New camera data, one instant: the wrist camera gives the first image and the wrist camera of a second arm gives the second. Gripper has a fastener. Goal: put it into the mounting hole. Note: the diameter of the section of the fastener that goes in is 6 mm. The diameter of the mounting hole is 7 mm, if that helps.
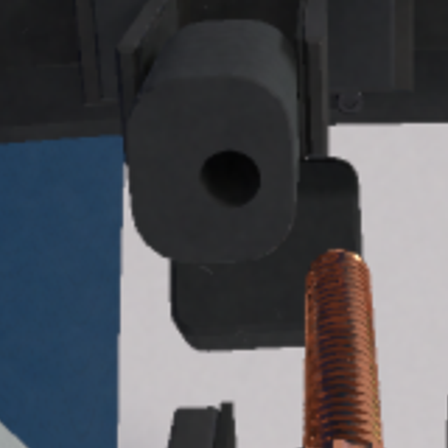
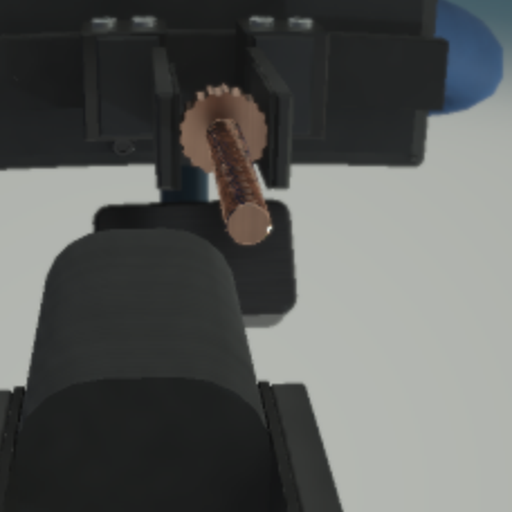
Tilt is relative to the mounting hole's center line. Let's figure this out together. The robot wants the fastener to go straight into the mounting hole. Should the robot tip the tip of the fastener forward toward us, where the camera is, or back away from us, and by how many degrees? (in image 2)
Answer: Forward toward us, 3 degrees.
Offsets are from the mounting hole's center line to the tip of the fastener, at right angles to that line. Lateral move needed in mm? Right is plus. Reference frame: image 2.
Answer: -11.7 mm
